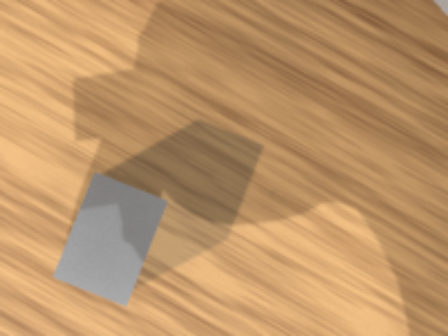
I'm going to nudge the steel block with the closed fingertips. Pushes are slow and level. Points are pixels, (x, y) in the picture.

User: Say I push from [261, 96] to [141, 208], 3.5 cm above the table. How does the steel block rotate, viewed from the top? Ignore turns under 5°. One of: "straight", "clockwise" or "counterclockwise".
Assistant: straight
